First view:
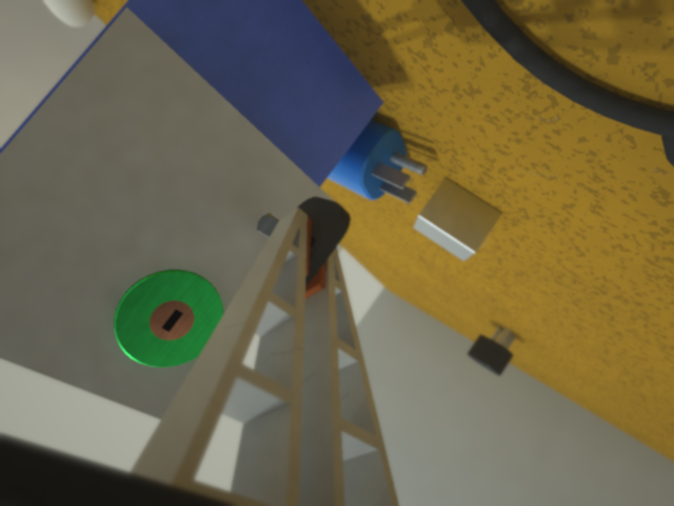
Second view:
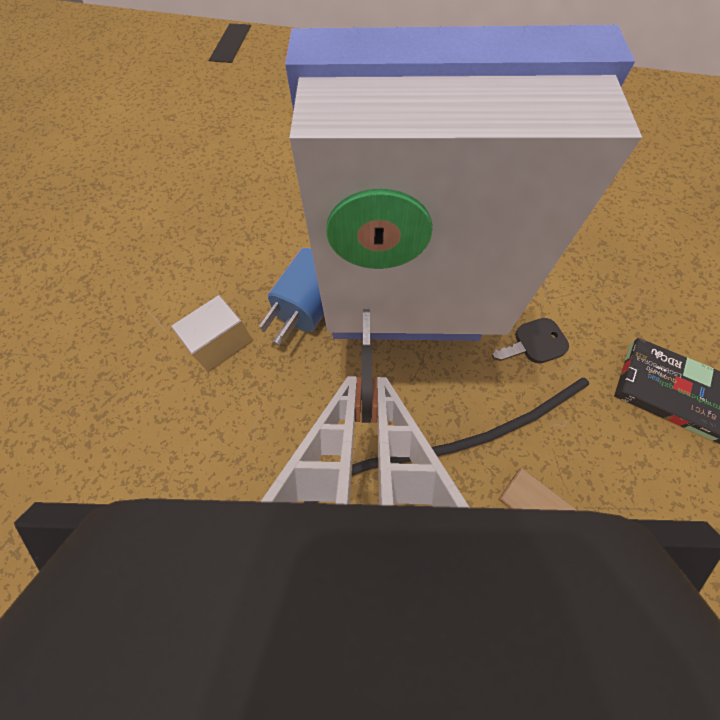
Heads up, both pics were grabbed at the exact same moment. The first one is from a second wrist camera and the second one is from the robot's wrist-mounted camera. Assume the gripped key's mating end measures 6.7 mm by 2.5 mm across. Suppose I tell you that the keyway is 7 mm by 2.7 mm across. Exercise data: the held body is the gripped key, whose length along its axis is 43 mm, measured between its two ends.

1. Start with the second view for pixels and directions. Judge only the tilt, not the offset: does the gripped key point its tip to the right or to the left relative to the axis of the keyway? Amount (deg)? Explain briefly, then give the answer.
Tip at (366, 310)
30 mm back along its center line: (366, 381)
If it were straight, that would be at (364, 381)
The difference has a component of 1.7 px to the right
At about 2.79 px/mm, that's 1.7 / 2.79 = 0.6 mm
Its tail end leans asin(0.6 / 30) = 1° that way, so its tip points to the left
Answer: 1° left

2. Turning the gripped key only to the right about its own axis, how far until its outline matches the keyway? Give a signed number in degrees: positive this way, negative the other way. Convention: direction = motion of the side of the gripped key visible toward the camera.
-1

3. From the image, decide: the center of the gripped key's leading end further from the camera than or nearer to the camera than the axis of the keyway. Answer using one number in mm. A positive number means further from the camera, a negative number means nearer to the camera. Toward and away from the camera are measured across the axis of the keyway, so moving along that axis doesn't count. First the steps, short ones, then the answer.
The second view: tip at (366, 310), keyway at (378, 236)
The first view: tip at (263, 221), keyway at (172, 320)
Let g be the gap along the axis, d the offset away from the second view's camera, and s the offset to the right in the second view
s ≈ -3.8 mm
In the second view it looks 27.6 mm out along the axis: 0.73 g + 0.68 d + 0.01 s = 27.6
In the first view it looks -18.2 mm out along the axis: 0.41 g - 0.52 d - 0.75 s = -18.2
Solving: g = 0.1 mm, d = 40.5 mm
Answer: +40.5
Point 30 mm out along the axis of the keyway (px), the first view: (191, 367)
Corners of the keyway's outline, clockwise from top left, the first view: (175, 308), (183, 313), (169, 332), (161, 327)
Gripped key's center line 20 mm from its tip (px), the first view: (286, 233)
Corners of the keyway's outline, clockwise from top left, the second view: (374, 227), (383, 227), (383, 244), (374, 244)
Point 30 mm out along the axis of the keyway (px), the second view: (378, 324)
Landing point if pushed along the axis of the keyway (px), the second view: (366, 310)
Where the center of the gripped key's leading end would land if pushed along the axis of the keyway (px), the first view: (262, 221)

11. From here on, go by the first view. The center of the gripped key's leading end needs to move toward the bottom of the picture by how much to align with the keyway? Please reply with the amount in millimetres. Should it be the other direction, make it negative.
+27.5
